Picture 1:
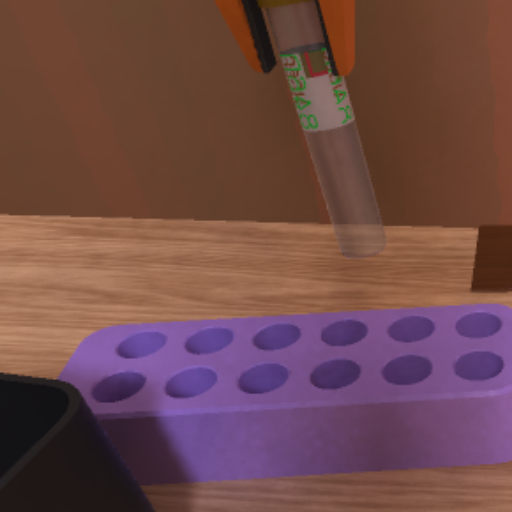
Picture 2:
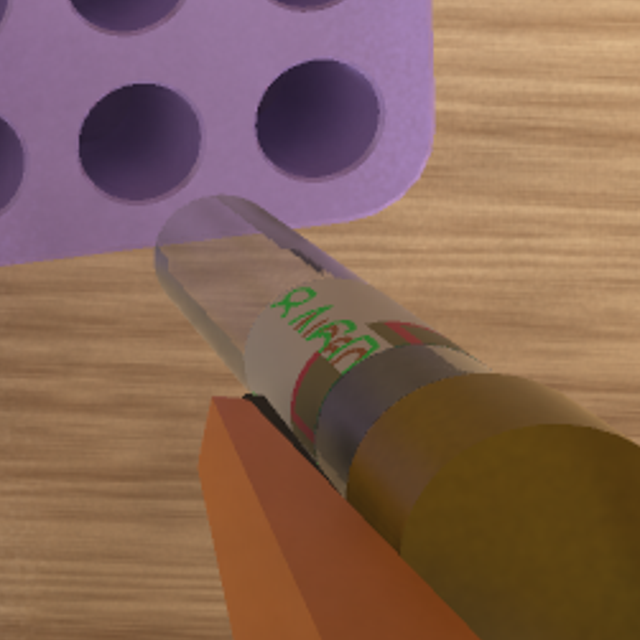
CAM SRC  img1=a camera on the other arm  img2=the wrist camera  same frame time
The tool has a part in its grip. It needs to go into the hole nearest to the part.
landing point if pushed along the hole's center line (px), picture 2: (100, 146)
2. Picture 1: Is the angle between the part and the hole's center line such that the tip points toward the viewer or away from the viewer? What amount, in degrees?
toward, 7 degrees
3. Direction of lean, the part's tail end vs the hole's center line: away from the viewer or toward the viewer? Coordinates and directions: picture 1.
away
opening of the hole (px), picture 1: (407, 368)
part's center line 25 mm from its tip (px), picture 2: (300, 330)
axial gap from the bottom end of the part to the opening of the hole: 41.0 mm
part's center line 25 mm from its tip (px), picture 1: (337, 154)
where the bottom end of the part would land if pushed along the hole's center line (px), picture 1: (390, 368)
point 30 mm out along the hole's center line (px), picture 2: (228, 216)
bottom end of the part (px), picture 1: (364, 249)
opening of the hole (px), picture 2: (140, 143)
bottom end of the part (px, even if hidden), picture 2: (217, 255)
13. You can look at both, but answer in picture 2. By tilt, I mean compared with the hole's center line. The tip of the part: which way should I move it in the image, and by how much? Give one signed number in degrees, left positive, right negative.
6°
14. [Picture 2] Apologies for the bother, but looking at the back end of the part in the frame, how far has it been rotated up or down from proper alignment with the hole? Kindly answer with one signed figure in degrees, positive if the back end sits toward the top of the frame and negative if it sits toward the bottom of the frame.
+5°
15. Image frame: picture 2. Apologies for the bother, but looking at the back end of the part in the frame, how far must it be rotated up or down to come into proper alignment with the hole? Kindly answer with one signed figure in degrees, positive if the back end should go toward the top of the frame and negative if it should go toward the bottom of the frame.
-5°
